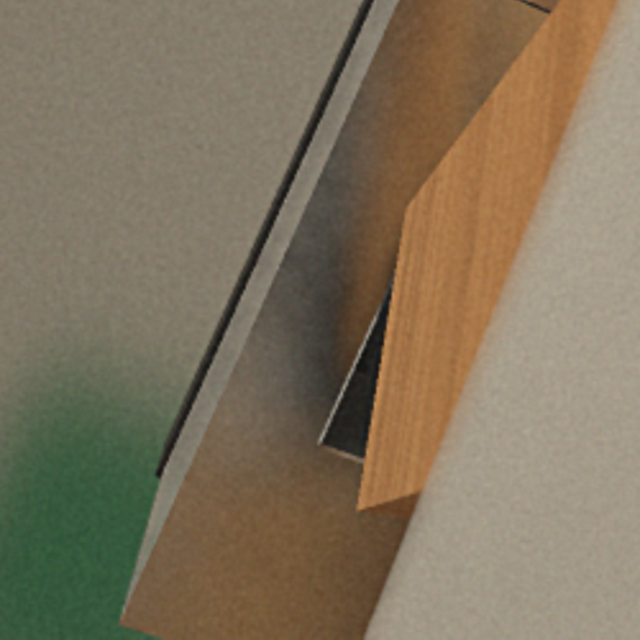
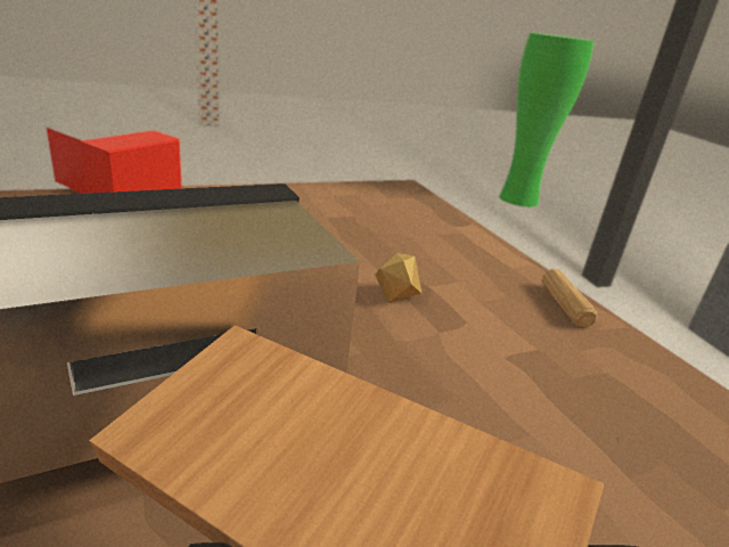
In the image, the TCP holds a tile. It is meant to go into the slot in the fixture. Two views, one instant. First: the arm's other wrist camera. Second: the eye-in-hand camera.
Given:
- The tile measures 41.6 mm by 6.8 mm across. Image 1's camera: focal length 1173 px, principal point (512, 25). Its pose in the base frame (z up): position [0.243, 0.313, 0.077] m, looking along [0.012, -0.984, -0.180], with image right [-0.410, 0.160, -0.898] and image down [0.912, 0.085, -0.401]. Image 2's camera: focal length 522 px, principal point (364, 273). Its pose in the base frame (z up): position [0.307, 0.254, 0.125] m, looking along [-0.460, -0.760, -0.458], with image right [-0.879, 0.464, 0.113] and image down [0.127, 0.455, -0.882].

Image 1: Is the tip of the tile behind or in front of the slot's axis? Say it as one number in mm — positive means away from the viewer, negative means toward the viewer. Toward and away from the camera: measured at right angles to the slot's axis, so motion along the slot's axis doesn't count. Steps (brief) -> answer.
Image 1: tip at (406, 355), slot at (407, 322)
Image 2: tip at (173, 386), slot at (171, 359)
Let g be the gap along the axis, d the offset away from image 1's camera, and s the offset to the right in image 1
s ≈ -1.1 mm
In image 1 it looks 4.4 mm out along the axis: 0.33 g + 0.94 d + 0.01 s = 4.4
In image 2 it looks 6.0 mm out along the axis: 0.61 g + 0.34 d + 0.72 s = 6.0
Solving: g = 10.6 mm, d = 1.0 mm
=> 1.0
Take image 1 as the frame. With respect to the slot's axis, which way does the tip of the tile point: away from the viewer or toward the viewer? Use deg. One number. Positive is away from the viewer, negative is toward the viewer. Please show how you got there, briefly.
Tip at (406, 355)
50 mm back along its center line: (505, 274)
If it were straight, that would be at (442, 539)
The difference has a component of 213.4 px toward the viewer
At about 9.53 px/mm, that's 213.4 / 9.53 = 22.4 mm
Its tail end leans asin(22.4 / 50) = 27° that way, so its tip points away from the viewer
=> 27
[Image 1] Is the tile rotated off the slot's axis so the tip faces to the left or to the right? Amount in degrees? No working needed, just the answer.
14° left
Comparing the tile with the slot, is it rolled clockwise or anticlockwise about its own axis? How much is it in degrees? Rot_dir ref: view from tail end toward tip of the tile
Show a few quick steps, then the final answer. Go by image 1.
Across its tip, its midline runs from (382, 351) to (429, 359)
Matched to the slot, that would run from (383, 346) to (428, 364)
So it's rolled about 11° anticlockwise
=> 11° anticlockwise
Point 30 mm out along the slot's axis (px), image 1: (424, 403)
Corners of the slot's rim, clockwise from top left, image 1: (440, 178), (492, 200), (374, 464), (320, 444)
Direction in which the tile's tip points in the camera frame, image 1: [-0.28, 0.41, 0.87]
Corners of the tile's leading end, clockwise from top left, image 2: (88, 440), (234, 324), (238, 344), (99, 461)
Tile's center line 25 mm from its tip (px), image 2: (255, 430)
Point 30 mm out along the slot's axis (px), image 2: (198, 444)
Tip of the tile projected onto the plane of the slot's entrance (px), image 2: (165, 359)
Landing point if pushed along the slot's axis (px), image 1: (401, 329)
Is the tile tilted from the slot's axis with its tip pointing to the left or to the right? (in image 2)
Left
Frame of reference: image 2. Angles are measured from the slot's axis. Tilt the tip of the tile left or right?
Right
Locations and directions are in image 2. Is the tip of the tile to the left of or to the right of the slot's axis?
Left
